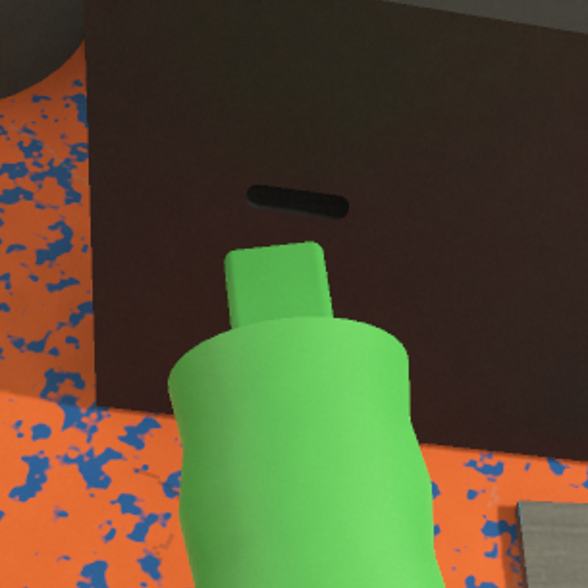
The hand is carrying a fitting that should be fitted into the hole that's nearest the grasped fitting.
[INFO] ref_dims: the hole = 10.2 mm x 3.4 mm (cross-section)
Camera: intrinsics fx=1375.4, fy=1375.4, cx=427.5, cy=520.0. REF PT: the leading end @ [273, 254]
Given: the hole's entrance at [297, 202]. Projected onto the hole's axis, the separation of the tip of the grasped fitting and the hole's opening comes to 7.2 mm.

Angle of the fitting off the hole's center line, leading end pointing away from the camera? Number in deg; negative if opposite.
-0.9
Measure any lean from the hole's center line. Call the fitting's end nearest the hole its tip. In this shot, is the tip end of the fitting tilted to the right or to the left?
It's tilted to the left.
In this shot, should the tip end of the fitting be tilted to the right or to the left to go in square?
It should be tilted to the right.
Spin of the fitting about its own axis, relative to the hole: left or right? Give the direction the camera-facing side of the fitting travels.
left
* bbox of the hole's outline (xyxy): [246, 184, 348, 219]
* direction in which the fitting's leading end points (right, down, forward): [-0.16, -0.86, 0.48]
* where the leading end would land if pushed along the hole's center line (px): [278, 200]
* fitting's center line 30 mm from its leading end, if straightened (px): [249, 521]
